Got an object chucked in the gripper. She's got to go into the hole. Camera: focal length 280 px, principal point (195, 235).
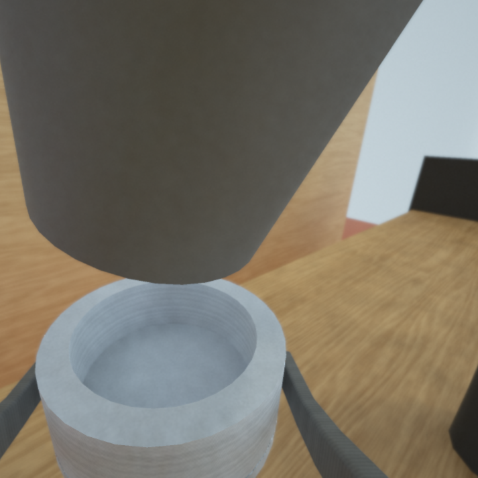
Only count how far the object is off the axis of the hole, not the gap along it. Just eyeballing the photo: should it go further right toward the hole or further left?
It should go further right.
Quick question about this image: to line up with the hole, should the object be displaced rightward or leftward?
It should be displaced rightward.
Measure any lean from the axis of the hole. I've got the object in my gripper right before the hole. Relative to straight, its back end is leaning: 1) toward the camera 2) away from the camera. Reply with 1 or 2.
1
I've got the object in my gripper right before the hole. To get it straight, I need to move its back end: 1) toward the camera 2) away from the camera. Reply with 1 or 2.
2
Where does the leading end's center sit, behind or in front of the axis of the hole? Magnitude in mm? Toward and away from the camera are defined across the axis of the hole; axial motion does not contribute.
In front, 5 mm
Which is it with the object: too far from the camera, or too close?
Too close to the camera, 5 mm.
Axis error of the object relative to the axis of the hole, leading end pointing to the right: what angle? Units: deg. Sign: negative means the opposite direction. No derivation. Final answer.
-14
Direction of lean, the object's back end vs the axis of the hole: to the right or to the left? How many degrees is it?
Right, 14°
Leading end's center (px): (153, 205)
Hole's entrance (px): (165, 325)
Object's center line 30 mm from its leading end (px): (192, 37)
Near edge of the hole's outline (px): (170, 407)
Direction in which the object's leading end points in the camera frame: [-0.28, 0.81, 0.52]
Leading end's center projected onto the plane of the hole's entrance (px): (160, 339)
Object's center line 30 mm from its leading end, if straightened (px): (144, 36)
